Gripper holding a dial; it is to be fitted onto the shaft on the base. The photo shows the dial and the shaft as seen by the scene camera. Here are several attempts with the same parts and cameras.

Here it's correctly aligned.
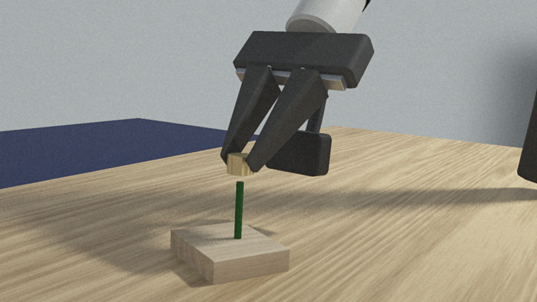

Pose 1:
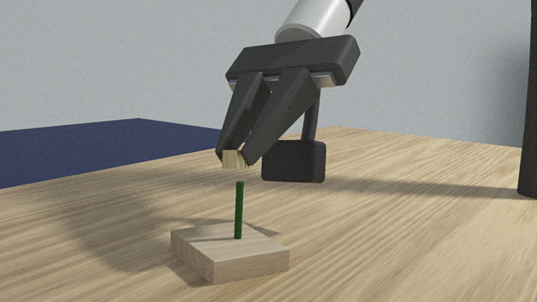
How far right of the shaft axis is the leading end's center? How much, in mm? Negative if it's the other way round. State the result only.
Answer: -3.7
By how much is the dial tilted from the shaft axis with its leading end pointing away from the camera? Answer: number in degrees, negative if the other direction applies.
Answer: -9.8
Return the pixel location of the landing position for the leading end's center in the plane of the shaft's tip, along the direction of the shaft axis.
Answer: (235, 181)

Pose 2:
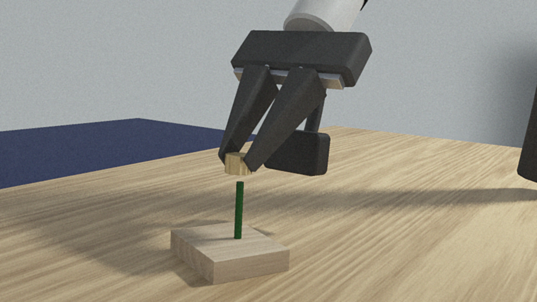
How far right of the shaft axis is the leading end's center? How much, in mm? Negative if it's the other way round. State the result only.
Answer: -1.6
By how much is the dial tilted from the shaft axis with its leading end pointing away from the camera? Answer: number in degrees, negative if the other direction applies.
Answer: -0.3
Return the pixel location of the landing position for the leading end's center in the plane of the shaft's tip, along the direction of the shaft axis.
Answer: (238, 182)

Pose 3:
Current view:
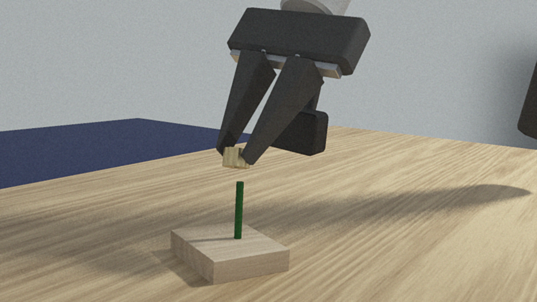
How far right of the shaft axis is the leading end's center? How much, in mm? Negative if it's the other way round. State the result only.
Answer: -4.0
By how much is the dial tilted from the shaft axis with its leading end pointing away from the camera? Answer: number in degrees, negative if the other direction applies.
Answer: -18.3
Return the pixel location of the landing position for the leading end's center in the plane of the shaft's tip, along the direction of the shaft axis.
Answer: (235, 180)

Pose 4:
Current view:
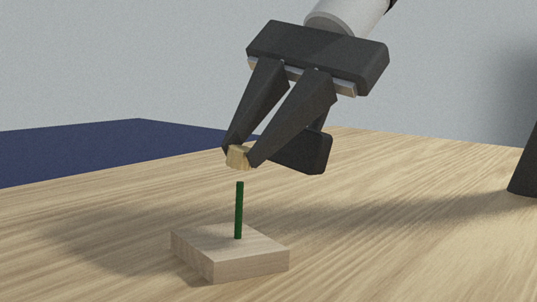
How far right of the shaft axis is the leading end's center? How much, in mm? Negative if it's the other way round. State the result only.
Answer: -1.4
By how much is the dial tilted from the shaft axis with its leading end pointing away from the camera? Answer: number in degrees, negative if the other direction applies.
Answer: 4.0
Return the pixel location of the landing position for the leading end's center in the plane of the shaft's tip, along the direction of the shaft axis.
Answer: (238, 182)

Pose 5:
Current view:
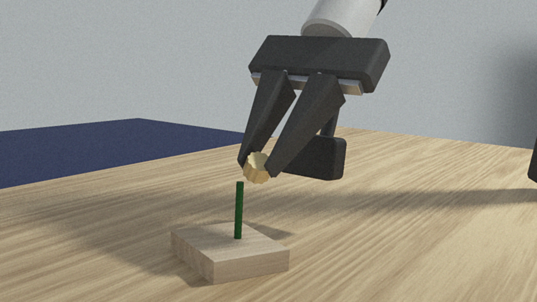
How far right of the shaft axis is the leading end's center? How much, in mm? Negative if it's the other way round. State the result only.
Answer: 11.9
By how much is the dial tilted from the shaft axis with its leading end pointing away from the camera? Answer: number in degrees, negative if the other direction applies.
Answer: 31.8
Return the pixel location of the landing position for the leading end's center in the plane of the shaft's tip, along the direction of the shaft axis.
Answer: (255, 181)

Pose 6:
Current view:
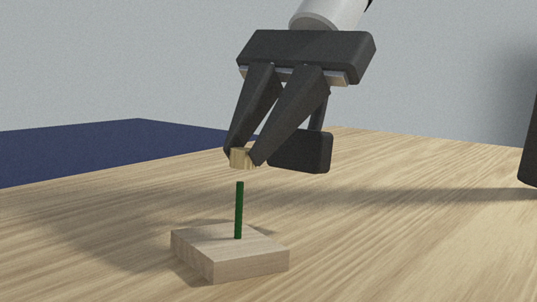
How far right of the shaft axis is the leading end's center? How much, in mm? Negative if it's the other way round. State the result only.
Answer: 1.7
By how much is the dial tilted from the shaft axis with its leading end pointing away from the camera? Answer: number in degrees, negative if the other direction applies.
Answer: -1.4
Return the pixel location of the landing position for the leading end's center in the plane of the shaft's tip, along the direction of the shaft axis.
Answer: (242, 181)

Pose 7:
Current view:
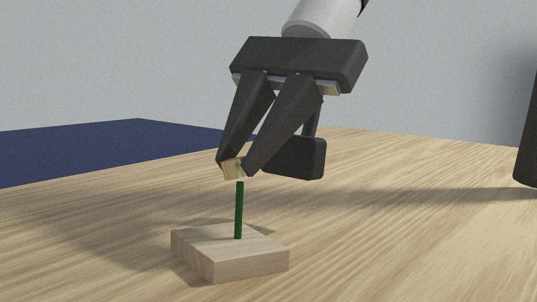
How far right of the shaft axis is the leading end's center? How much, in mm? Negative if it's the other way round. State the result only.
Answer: -1.7
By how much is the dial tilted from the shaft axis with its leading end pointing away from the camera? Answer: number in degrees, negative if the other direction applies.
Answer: -4.3
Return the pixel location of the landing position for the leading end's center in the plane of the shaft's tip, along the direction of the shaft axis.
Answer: (238, 180)
